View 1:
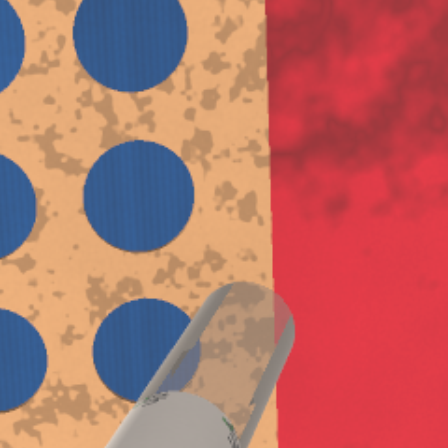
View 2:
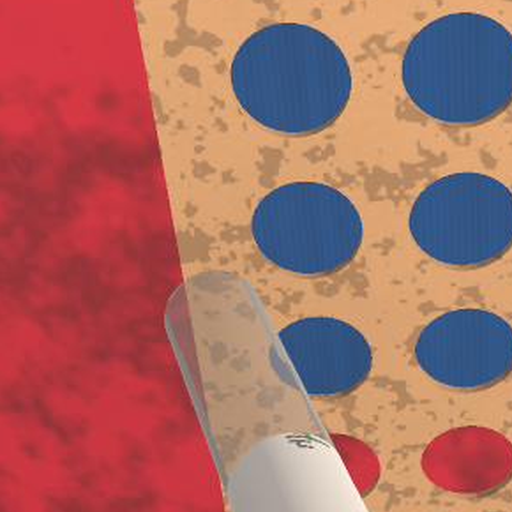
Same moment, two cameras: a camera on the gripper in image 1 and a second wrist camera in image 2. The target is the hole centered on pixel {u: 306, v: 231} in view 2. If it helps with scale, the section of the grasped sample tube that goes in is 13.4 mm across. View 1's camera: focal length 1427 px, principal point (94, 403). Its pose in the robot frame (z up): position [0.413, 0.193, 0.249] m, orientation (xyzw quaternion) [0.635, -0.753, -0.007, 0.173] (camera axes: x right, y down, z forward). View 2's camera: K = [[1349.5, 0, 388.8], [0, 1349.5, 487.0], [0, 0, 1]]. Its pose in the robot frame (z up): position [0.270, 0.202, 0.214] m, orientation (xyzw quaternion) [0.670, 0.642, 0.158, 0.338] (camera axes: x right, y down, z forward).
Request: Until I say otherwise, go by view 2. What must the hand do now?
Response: Tilt the grasped sample tube's back end 15.0° left and 9.1° away from the camera, pivoting on its leading end. Move the grasped sample tube 11.9 mm right and 7.6 mm toward the camera. Then push it straight in.
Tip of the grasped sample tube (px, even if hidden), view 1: (246, 327)
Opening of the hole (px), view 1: (147, 352)
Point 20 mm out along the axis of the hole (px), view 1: (154, 385)
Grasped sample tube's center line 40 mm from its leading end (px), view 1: (185, 438)
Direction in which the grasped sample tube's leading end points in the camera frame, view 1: [0.26, -0.35, 0.90]
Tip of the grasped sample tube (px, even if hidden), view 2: (211, 312)
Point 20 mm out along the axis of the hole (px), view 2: (302, 312)
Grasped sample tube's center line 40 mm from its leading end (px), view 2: (279, 468)
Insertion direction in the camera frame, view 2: [-0.02, -0.66, 0.75]
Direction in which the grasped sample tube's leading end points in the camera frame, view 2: [-0.30, -0.54, 0.79]
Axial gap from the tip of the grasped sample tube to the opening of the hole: 11.2 mm
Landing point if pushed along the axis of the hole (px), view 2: (218, 268)
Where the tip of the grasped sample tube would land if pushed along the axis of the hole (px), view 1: (237, 311)

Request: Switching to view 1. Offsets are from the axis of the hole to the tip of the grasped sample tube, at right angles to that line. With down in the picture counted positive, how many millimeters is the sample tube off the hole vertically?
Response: -5.9 mm

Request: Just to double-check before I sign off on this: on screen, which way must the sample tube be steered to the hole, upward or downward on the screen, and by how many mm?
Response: Downward, 5.9 mm
